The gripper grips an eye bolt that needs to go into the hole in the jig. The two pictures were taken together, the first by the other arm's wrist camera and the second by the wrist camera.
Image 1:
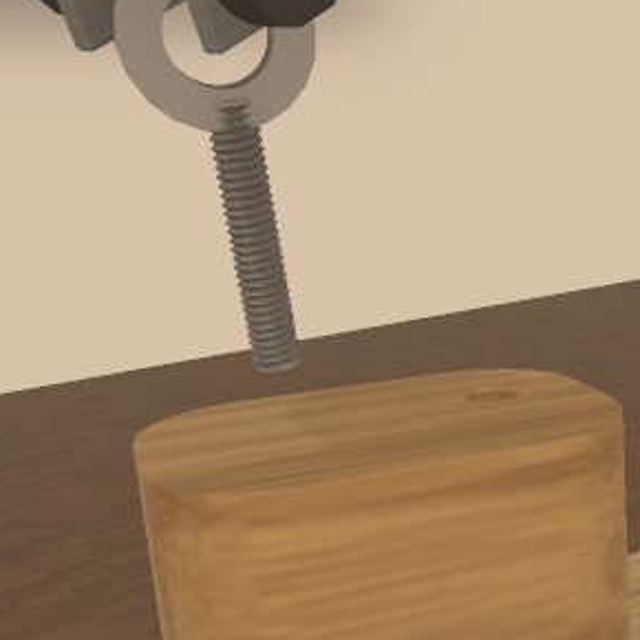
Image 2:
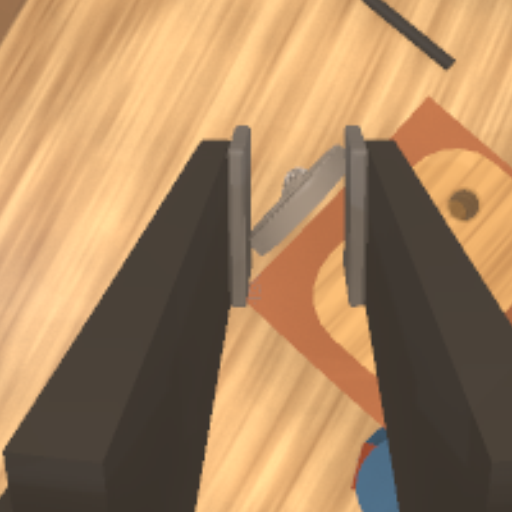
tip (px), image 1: (277, 363)
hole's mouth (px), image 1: (492, 393)
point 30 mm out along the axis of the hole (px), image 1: (474, 117)
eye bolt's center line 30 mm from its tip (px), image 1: (233, 125)
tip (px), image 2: (298, 181)
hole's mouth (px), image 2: (464, 204)
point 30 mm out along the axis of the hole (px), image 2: (485, 188)
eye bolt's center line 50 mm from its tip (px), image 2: (299, 205)
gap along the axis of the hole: 0.7 mm
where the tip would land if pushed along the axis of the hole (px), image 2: (299, 182)
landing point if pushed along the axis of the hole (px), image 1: (278, 368)
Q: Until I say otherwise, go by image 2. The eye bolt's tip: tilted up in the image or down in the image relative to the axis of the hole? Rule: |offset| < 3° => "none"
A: up
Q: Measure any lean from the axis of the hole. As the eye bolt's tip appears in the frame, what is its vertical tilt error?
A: Tip tilted up
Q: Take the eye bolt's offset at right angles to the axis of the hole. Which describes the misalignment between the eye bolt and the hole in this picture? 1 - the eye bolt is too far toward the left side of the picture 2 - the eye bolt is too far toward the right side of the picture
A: 1
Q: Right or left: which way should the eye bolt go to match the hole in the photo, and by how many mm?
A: Right, 33.1 mm
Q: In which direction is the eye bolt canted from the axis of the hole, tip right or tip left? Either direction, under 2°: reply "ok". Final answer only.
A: left
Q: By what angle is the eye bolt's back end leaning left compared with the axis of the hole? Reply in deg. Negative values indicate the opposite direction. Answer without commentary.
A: -4.0
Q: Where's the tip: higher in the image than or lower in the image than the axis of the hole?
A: higher
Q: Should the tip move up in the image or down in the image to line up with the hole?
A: down
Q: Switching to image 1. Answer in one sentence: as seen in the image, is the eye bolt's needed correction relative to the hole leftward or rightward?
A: Its needed correction is rightward.
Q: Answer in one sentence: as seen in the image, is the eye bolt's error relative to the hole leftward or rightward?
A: Its error is leftward.
